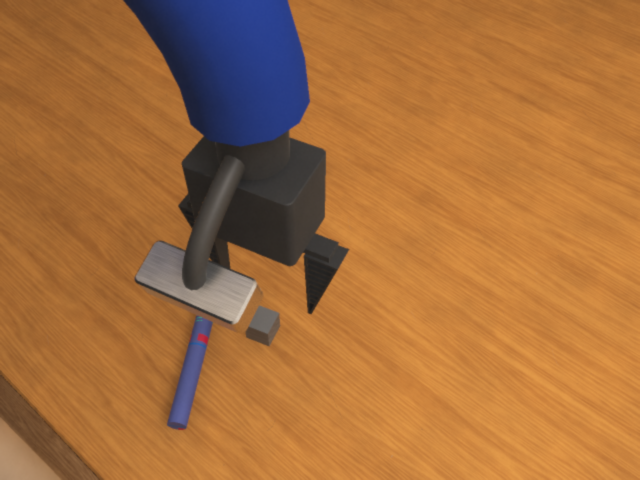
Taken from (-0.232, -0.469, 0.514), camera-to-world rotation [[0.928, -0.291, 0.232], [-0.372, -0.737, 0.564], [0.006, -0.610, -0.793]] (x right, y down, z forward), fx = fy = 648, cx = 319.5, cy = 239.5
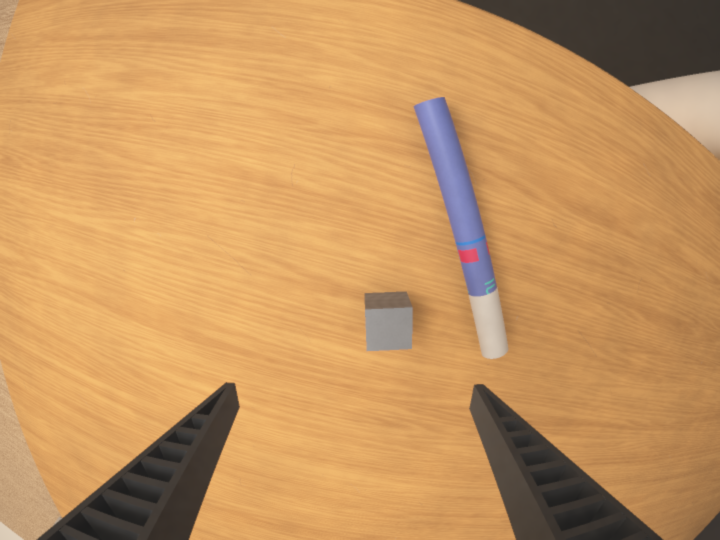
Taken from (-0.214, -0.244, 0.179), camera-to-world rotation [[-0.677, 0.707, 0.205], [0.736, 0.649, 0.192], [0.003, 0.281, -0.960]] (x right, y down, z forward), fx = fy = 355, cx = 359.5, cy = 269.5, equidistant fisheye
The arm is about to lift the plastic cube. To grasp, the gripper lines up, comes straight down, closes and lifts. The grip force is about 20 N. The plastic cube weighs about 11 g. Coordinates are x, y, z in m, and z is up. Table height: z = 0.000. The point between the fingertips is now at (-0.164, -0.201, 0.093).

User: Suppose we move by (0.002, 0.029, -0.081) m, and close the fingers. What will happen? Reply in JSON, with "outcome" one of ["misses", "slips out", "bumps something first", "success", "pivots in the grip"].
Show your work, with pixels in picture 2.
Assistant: Open fingertips: (324, 339) and (459, 338)
Their height above the table: 0.012 m
Way in: clear.
The fingers overlap it by 0.011 m from their tips.
Width at the pads: 0.022 m
Once gripped, the pads press on it head-on.
Weight: about 11 g
Center of mass: (387, 320), 0.010 m horizontally from the middle of where it's gripped
The pads can hold that.
Answer: {"outcome": "success"}

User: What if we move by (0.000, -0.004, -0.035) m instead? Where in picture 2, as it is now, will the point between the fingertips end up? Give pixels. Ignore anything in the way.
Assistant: (348, 340)

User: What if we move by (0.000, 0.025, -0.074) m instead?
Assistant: (392, 338)

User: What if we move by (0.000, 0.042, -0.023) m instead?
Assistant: (431, 419)

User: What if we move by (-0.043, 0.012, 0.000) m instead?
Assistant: (486, 329)
